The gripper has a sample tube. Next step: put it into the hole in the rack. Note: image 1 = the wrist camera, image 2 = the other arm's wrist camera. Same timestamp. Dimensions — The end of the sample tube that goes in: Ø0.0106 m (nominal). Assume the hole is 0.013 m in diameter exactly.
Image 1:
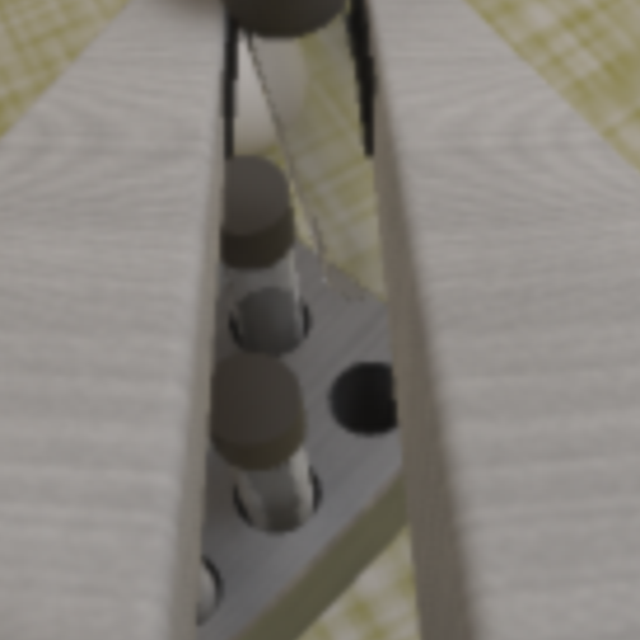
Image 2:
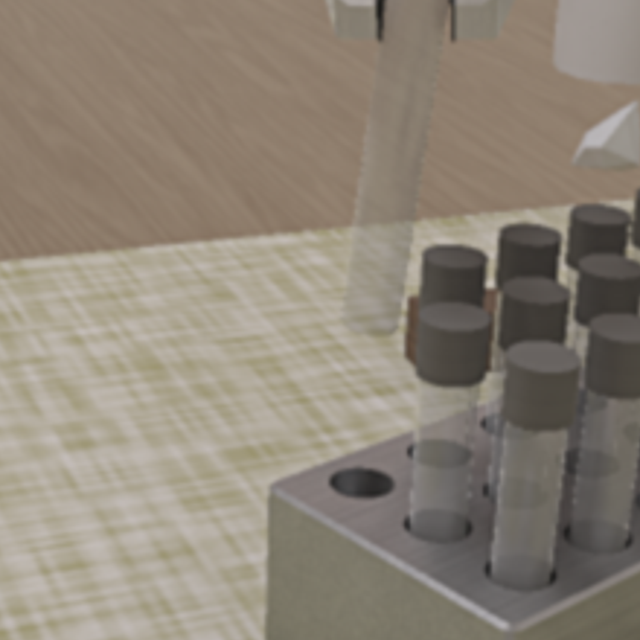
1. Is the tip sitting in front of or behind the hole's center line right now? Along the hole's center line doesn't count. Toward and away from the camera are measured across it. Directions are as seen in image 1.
behind

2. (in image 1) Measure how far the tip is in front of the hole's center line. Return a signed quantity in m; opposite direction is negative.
-0.006

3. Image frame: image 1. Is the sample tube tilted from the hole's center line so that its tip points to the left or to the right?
right

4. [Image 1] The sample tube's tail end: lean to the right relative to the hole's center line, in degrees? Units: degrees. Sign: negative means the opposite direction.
-4.9

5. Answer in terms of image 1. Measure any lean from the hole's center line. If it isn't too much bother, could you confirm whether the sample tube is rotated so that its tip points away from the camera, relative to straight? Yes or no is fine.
Yes

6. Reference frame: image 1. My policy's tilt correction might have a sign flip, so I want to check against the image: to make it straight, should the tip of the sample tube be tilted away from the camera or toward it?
The tip should be tilted toward the camera.
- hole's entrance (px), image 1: [370, 398]
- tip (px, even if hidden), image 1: [363, 267]
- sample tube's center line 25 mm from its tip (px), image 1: [339, 182]
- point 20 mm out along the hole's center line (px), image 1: [367, 349]
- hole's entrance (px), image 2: [362, 483]
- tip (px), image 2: [368, 326]
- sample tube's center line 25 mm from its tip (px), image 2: [388, 192]
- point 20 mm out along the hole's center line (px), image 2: [367, 389]
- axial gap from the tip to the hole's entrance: 0.035 m
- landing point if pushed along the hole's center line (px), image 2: [359, 497]
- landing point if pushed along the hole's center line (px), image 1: [369, 365]

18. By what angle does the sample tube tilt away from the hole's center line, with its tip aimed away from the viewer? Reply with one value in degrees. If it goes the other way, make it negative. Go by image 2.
-2.1

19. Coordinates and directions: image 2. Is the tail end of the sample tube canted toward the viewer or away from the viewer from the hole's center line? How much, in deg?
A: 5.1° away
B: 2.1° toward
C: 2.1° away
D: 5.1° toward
C

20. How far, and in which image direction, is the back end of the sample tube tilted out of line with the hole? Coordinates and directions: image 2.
5.0° to the right

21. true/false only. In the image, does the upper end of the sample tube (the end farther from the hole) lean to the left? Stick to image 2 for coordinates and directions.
false

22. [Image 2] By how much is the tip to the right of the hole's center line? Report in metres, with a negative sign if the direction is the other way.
0.000
